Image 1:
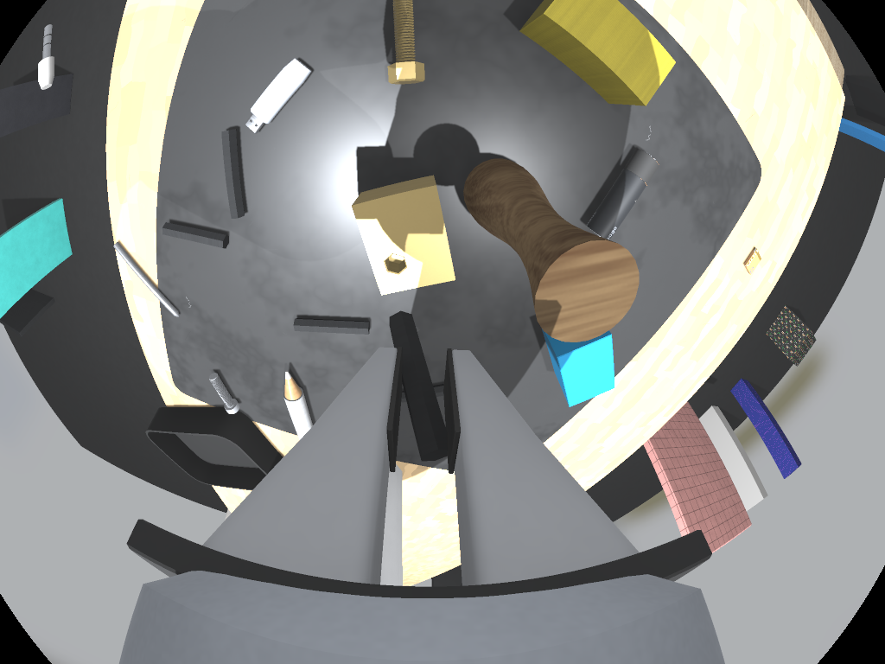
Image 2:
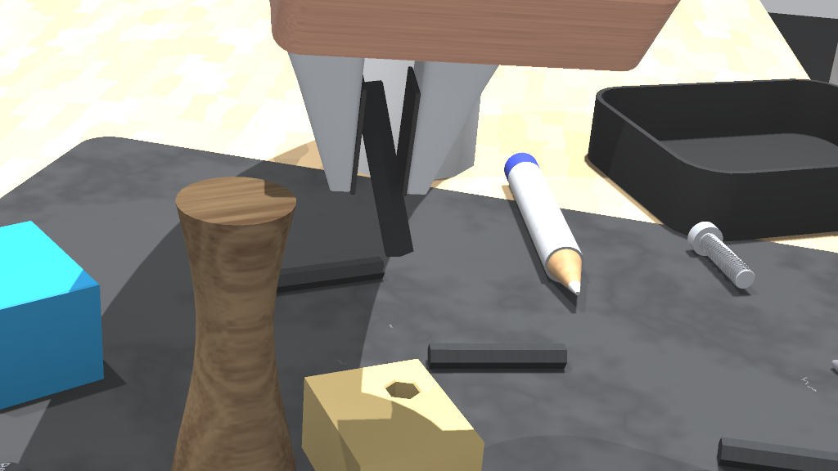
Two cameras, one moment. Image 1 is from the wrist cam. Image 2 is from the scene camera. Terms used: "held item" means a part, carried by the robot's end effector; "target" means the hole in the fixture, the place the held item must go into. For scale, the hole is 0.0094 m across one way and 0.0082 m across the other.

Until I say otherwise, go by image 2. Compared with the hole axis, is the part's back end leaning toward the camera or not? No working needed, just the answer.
No
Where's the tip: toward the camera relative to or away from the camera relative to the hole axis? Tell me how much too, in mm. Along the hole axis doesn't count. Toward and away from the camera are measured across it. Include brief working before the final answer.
Image 2: tip at (399, 252), hole at (402, 389)
Image 1: tip at (400, 320), hole at (395, 264)
Let g be the gap along the axis, d the offset away from image 2's camera, and s the offset to the right in image 2
s ≈ -3.6 mm
In image 2 it looks 34.5 mm out along the axis: 0.85 g + 0.53 d = 34.5
In image 1 it looks 16.8 mm out along the axis: 0.44 g + 0.9 d - 0.05 s = 16.8
Solving: g = 41.8 mm, d = -2.0 mm
Answer: Toward, 2.0 mm
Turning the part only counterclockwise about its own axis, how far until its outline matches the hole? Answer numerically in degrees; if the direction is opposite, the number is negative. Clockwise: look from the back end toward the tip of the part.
15
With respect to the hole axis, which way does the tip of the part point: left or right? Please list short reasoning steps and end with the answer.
Tip at (399, 252)
30 mm back along its center line: (378, 138)
If it were straight, that would be at (407, 142)
The difference has a component of 29.5 px left
At about 4.06 px/mm, that's 29.5 / 4.06 = 7.3 mm
Its back end leans asin(7.3 / 30) = 14° that way, so its tip points right
Answer: Right
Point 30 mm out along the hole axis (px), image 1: (390, 302)
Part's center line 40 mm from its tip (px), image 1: (432, 441)
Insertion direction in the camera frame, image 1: [-0.05, -0.61, 0.79]
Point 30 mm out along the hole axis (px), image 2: (410, 291)
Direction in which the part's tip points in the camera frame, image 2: [0.17, 0.94, 0.29]
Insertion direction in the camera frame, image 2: [-0.07, 0.90, 0.42]
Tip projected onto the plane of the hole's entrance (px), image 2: (389, 392)
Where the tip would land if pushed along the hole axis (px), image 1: (404, 261)
